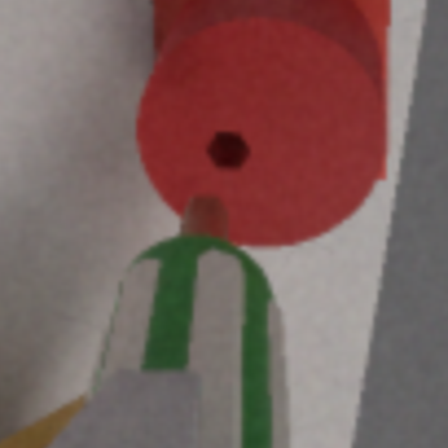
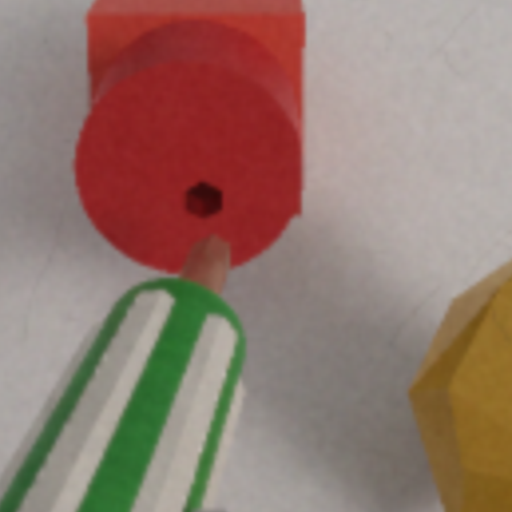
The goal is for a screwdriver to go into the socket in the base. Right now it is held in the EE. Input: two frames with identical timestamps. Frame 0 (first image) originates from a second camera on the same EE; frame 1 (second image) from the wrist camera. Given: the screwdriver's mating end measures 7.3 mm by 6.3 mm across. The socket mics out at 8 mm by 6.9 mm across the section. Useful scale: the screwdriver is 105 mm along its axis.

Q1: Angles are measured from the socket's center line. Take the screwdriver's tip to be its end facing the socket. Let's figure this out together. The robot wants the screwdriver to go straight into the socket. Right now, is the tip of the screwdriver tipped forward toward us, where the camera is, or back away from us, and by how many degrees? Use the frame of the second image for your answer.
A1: Back away from us, 4 degrees.

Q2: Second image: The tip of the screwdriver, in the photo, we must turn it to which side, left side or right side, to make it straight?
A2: left

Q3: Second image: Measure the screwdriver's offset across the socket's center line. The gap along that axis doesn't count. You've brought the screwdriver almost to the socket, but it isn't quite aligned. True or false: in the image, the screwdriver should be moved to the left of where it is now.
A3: True

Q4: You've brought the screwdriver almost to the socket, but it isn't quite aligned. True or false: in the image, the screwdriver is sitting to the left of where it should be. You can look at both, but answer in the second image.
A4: False

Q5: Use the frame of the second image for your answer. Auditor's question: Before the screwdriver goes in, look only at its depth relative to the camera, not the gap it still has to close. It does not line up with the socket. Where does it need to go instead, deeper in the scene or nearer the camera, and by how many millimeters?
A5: Nearer the camera, 1.8 mm

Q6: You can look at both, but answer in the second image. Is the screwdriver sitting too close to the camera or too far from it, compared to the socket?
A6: Too far

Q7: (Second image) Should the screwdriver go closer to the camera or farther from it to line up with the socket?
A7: Closer
